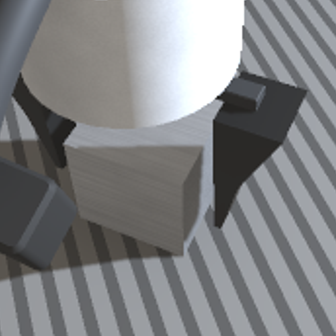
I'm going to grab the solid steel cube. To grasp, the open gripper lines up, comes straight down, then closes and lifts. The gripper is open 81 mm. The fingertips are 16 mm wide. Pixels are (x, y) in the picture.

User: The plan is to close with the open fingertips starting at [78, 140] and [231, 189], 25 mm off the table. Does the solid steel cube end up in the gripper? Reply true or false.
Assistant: true
